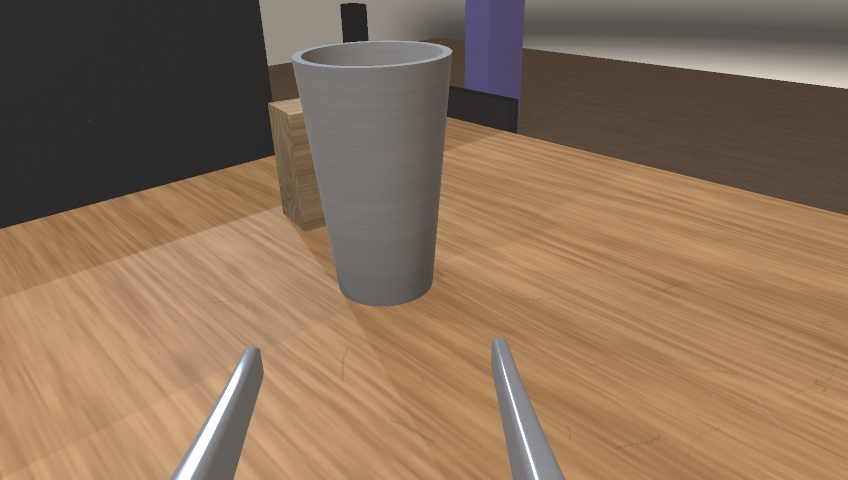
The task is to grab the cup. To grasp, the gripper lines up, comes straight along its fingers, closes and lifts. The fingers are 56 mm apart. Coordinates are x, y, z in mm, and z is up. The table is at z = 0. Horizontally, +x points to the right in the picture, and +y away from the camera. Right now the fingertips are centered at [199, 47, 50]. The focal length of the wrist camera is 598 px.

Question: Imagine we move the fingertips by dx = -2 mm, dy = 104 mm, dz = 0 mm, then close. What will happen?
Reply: It slips out as the fingers close.

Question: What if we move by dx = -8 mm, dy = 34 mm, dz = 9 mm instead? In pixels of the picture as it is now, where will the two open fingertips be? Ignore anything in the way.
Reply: [258, 259] and [452, 252]

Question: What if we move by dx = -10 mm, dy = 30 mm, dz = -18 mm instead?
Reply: [262, 347] and [447, 340]

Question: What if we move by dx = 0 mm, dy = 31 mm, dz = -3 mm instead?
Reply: [289, 304] and [480, 297]

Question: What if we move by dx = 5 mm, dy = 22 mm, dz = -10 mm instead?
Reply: [302, 340] and [498, 333]

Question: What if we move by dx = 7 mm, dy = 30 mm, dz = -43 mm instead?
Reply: [324, 409] and [499, 403]

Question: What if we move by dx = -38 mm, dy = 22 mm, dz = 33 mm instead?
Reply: [115, 202] and [337, 195]

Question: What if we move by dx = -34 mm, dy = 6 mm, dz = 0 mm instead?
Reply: [132, 347] and [353, 339]
